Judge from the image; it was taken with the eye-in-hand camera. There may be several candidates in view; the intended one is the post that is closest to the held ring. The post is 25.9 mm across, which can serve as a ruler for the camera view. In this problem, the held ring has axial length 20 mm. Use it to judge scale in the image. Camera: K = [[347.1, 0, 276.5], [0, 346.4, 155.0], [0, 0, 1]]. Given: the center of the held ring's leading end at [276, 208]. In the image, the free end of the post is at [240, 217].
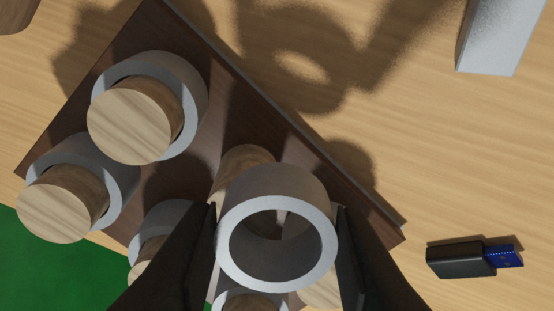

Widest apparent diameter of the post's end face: 73 px
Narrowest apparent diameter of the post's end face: 59 px
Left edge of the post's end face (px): [203, 213]
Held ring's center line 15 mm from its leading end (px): [275, 236]
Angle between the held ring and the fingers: 0°
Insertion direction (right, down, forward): [0.02, -0.44, 0.90]

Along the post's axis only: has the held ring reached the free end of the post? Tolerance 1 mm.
Yes
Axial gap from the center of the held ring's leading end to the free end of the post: 0.2 mm
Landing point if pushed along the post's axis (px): [276, 208]

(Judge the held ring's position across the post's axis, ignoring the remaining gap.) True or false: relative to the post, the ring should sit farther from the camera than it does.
True

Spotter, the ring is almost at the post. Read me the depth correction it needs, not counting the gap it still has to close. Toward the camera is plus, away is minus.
-5.2 mm
